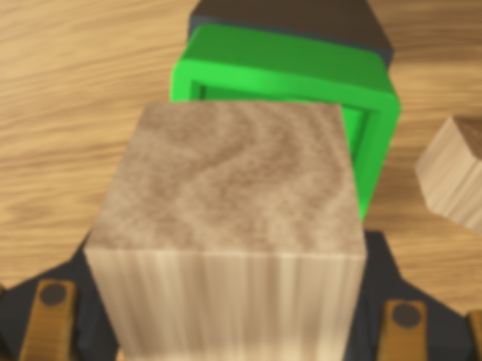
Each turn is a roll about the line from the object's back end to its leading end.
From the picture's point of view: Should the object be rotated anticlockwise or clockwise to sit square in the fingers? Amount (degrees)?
Clockwise, 1.5°
